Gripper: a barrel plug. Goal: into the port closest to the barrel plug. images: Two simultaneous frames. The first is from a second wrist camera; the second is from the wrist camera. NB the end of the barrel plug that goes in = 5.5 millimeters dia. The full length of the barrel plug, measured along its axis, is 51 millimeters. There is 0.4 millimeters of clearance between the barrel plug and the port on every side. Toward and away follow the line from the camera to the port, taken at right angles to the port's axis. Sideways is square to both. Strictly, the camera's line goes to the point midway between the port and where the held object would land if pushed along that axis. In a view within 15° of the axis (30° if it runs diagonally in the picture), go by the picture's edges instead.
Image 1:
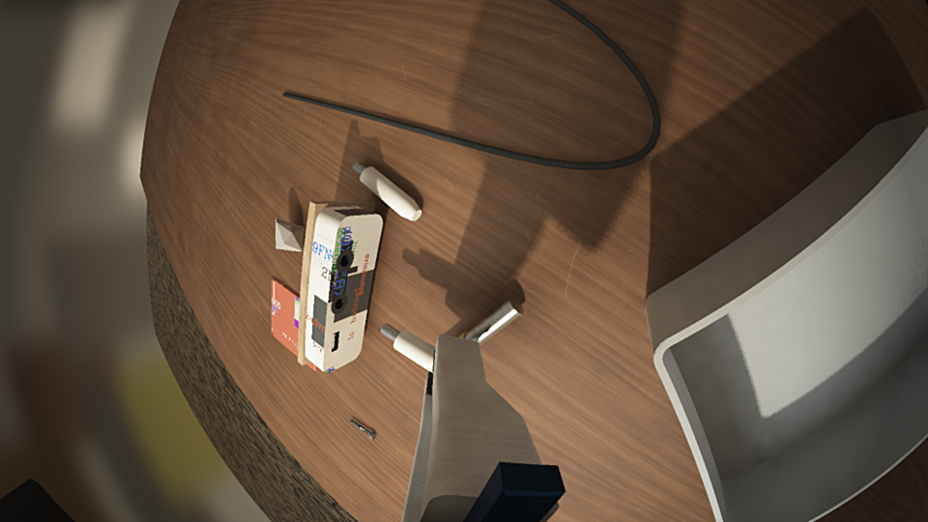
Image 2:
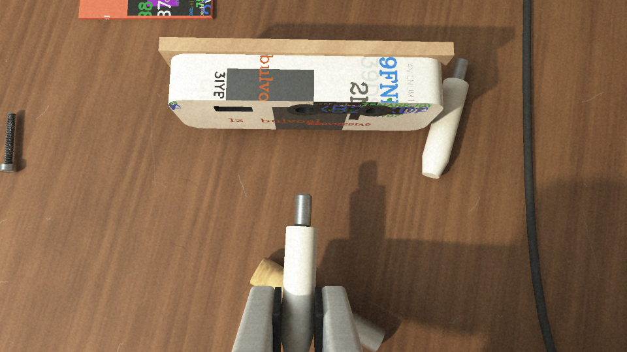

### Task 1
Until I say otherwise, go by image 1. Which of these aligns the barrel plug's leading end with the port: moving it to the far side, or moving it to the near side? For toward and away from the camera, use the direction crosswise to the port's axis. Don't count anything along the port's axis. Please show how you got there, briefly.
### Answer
Image 1: tip at (383, 327), port at (339, 303)
Image 2: tip at (303, 193), port at (304, 110)
Let g be the gap along the axis, d the offset away from image 1's camera, and s the offset downward in image 1
s ≈ -1.6 mm
In image 1 it looks 23.3 mm out along the axis: 0.79 g + 0.61 d = 23.3
In image 2 it looks 0.0 mm across the axis (right is positive): -0.61 d - 0.79 s = 0.0
Solving: g = 27.9 mm, d = 2.1 mm
So: Near side
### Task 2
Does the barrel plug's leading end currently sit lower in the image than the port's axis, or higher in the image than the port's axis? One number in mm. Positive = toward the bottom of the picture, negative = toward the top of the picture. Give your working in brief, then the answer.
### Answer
Tip at (383, 327), port at (339, 303)
Gap along the axis ≈ 27.8 mm
Pushed straight in, it lands at (343, 302)
Its miss has a component of 3.0 px toward the top of the picture
Scale that way ≈ 1.95 px/mm
Offset = 3.0 / 1.95 = 1.5 mm
So: -1.5
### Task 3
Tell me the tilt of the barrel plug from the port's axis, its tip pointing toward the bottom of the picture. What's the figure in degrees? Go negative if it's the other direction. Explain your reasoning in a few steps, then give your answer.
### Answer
Tip at (383, 327)
20 mm back along its center line: (416, 349)
If it were straight, that would be at (417, 347)
The difference has a component of 1.8 px toward the bottom of the picture
At about 2.23 px/mm, that's 1.8 / 2.23 = 0.8 mm
Its tail end leans asin(0.8 / 20) = 2° that way, so its tip points toward the top of the picture
So: -2
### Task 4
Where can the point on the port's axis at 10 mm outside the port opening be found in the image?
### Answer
(353, 312)
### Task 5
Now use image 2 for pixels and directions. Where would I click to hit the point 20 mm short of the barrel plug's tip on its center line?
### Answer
(300, 256)
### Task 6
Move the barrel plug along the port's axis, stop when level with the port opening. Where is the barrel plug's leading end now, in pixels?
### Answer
(304, 112)
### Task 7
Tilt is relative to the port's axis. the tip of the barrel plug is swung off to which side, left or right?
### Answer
right
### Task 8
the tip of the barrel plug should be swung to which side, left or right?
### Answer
left
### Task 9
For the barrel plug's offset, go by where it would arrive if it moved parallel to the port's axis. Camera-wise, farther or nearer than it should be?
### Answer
Farther
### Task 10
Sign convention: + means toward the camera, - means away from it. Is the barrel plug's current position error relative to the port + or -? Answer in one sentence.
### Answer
The error is -.
